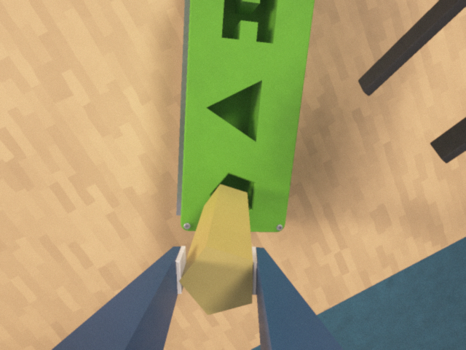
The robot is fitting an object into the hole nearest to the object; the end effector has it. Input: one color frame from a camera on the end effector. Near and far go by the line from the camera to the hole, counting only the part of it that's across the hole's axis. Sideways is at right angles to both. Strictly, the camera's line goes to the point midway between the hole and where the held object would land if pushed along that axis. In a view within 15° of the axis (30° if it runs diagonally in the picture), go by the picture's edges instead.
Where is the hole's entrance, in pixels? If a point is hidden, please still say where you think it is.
[234, 195]
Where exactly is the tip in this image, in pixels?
[227, 206]
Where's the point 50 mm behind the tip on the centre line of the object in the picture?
[224, 231]
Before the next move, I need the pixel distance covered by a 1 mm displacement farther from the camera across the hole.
1.1
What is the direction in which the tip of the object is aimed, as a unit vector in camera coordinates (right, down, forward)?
[0.02, -0.23, 0.97]
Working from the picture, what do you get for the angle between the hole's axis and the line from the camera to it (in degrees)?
21°
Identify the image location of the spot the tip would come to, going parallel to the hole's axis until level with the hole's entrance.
[227, 203]
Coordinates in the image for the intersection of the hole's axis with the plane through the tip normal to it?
[235, 197]
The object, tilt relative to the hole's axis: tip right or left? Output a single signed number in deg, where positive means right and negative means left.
8
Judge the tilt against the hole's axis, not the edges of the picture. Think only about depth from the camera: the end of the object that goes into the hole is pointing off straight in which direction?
Away from the camera
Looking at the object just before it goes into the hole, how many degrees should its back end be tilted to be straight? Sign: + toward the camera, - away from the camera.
-5°
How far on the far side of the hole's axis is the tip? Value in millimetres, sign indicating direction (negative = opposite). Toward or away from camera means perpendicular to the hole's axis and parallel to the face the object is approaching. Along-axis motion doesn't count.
4.1
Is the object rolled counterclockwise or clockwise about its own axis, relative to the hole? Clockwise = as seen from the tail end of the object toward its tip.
Counterclockwise
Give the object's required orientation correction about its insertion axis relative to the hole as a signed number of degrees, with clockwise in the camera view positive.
5°
